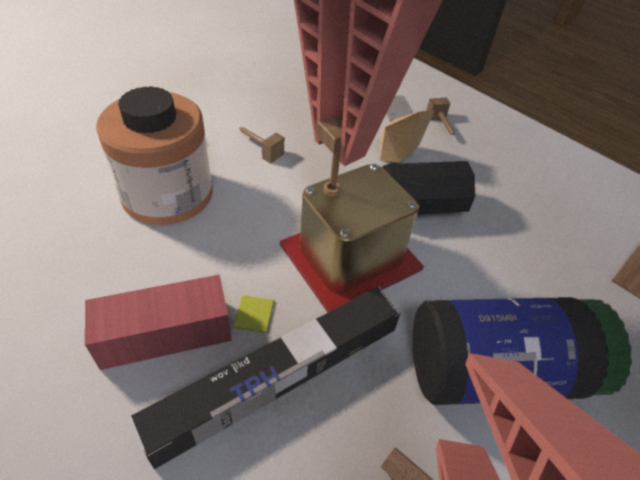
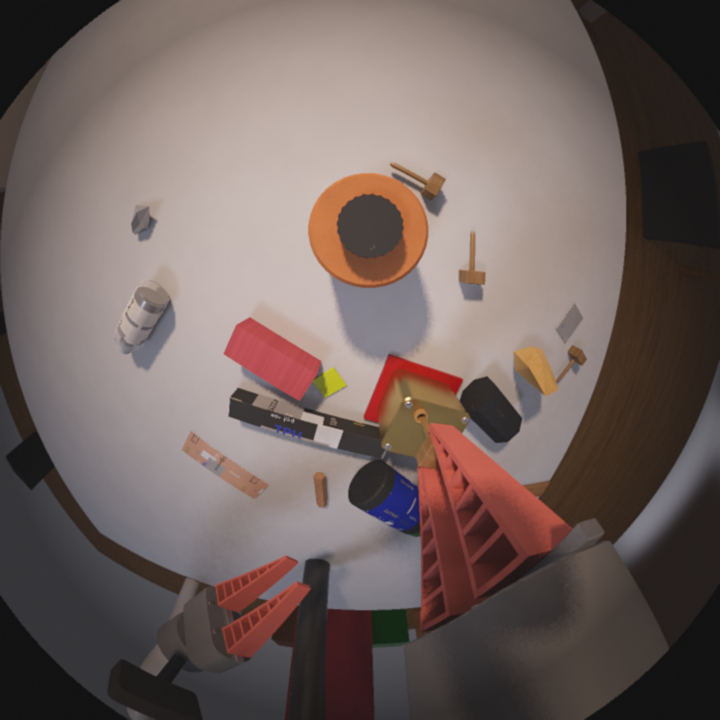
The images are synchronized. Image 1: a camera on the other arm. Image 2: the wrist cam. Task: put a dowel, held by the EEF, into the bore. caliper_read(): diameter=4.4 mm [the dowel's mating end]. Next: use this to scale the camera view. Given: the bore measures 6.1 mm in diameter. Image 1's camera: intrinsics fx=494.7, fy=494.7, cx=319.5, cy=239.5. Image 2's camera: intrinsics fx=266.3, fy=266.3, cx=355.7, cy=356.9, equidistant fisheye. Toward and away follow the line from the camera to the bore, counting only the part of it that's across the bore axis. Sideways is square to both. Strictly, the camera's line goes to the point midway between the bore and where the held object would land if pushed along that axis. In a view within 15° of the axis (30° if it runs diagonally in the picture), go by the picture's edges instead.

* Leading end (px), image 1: (333, 184)
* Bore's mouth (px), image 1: (332, 186)
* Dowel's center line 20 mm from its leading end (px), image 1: (336, 157)
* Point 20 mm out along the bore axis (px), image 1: (335, 159)
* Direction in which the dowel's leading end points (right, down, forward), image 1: [-0.06, 0.65, 0.76]
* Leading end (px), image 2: (423, 418)
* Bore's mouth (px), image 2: (421, 417)
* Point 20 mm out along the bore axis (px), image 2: (428, 434)
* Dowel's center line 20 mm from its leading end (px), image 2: (429, 436)
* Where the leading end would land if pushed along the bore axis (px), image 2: (422, 417)
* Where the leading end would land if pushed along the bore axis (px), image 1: (333, 186)
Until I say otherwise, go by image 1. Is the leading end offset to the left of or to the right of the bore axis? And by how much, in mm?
0.6 mm right
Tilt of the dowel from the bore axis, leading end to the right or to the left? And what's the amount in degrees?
0.2 degrees right
